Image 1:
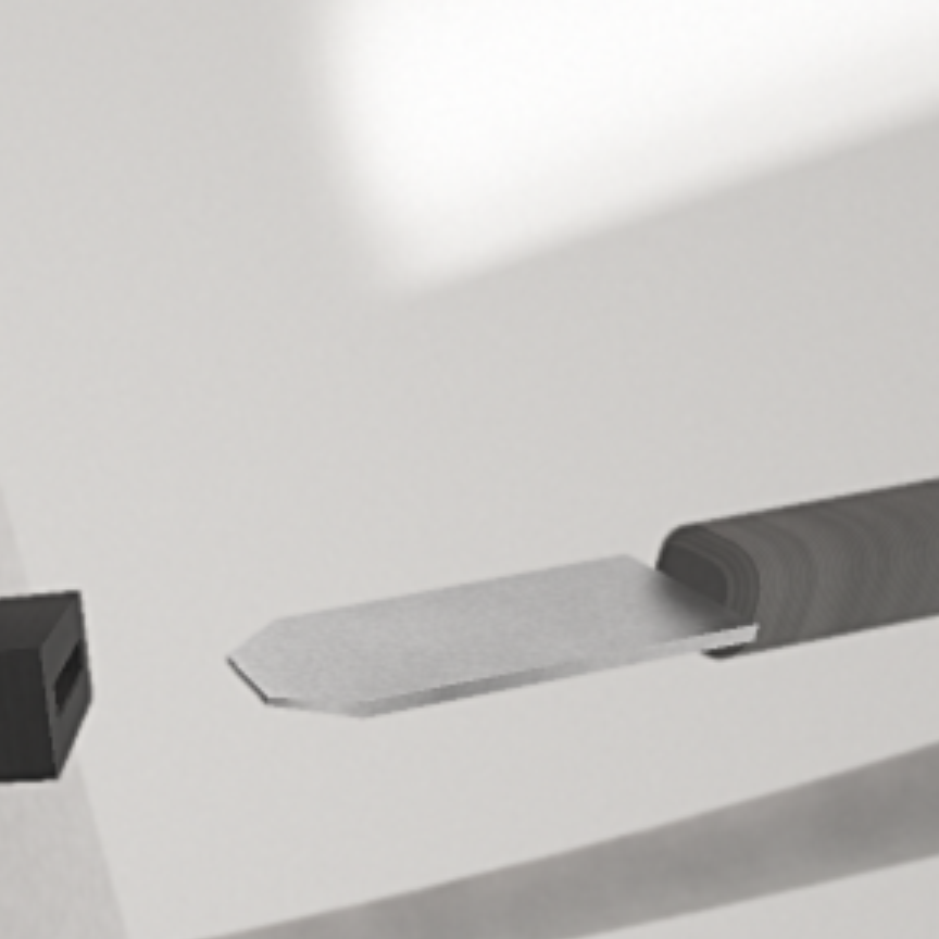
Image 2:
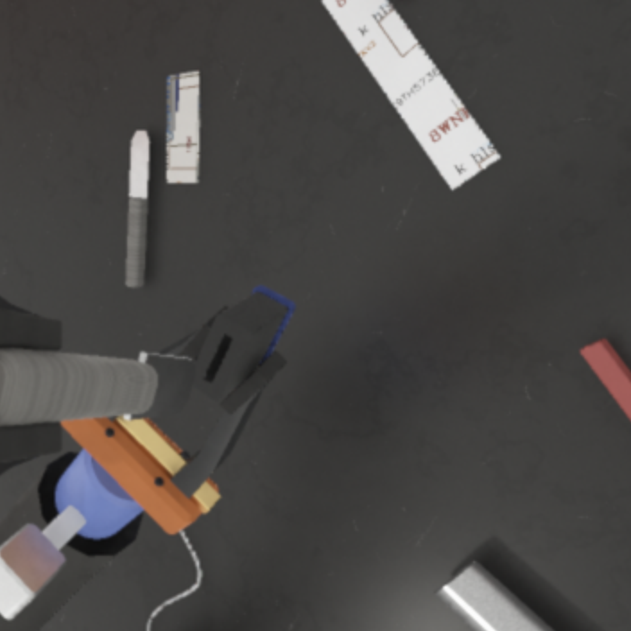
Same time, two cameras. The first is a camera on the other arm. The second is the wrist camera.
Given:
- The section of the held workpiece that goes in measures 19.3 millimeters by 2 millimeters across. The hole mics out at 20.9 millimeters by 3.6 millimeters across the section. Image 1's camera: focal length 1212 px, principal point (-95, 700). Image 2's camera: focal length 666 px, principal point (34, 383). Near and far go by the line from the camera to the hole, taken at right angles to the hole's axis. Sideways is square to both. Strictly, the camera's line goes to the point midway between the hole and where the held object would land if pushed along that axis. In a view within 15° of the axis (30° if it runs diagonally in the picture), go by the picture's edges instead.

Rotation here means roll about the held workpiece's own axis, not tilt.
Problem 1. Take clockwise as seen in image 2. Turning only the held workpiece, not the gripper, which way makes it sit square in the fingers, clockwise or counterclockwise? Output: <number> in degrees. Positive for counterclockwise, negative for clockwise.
+16
